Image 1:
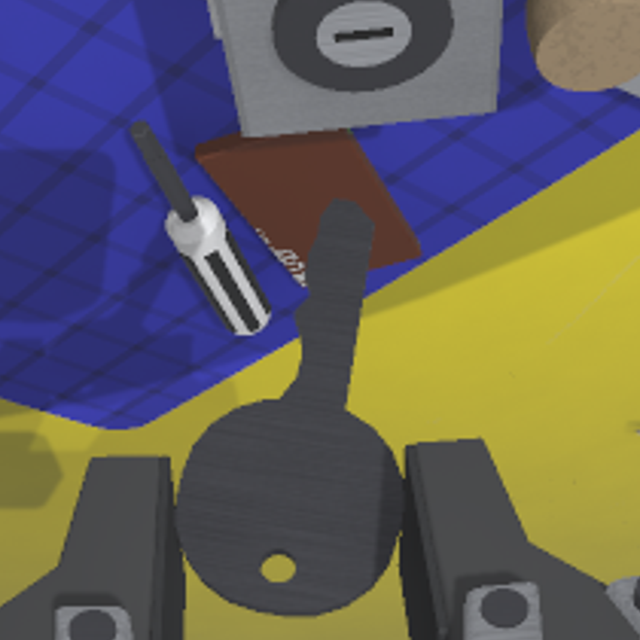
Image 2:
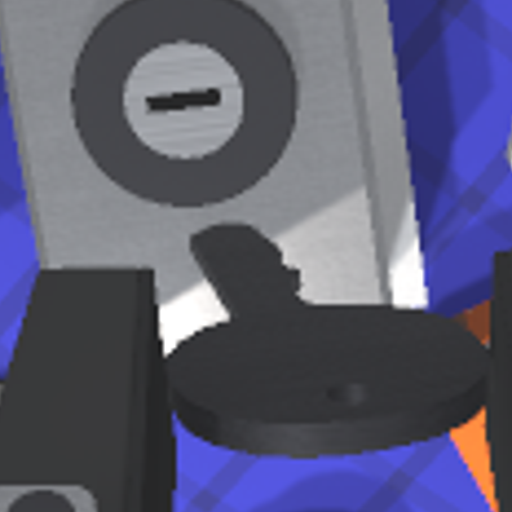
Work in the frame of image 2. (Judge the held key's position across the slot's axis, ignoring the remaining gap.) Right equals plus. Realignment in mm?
-7.2 mm

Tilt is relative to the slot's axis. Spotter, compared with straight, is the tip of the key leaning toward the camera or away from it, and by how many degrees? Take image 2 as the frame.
Away from the camera, 4°

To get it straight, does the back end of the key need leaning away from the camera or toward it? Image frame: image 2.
Away from the camera

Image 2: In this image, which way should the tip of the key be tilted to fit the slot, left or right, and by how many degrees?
Right, 12 degrees

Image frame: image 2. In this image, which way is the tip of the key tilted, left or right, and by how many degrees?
Left, 12 degrees

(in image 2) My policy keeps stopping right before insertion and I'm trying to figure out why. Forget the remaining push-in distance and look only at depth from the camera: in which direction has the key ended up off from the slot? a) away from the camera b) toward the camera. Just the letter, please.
a
